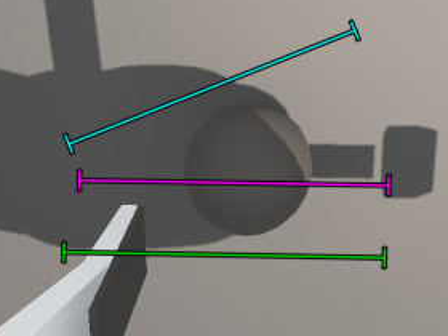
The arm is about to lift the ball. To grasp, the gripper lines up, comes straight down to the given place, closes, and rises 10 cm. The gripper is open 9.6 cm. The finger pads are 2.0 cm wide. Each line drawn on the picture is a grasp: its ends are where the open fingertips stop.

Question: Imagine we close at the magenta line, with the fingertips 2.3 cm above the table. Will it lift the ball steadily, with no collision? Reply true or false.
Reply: true
